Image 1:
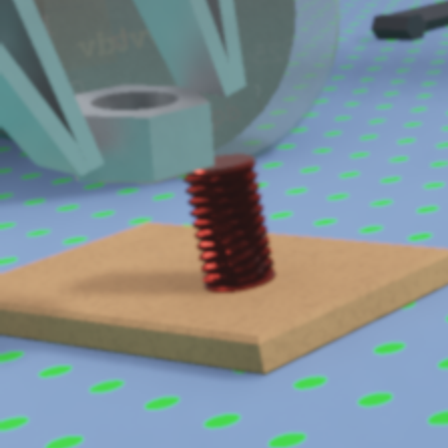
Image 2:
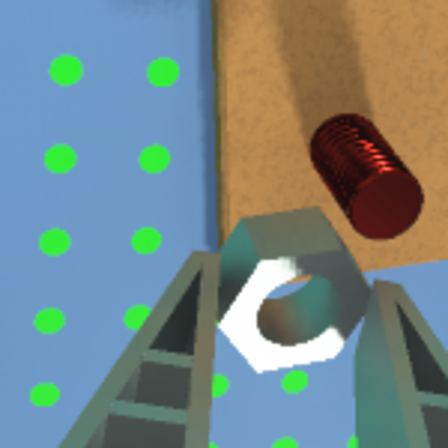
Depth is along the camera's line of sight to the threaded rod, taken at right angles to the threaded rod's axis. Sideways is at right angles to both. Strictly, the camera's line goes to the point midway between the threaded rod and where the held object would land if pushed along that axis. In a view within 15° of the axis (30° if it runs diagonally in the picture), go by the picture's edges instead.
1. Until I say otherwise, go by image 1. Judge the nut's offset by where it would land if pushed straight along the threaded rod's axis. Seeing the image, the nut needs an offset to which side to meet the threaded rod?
The right

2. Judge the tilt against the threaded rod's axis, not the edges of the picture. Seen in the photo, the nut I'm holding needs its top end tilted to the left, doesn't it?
Yes

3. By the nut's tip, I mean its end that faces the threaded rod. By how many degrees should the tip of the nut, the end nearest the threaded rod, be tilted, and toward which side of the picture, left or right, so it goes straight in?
6° to the right

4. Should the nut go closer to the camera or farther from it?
Farther

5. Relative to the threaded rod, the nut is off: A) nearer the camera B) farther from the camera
A

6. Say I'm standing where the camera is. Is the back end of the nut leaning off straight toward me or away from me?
Toward

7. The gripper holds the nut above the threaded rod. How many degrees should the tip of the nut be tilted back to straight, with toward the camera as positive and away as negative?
+5°

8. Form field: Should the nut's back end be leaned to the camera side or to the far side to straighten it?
The back end should be leaned 5° to the far side.
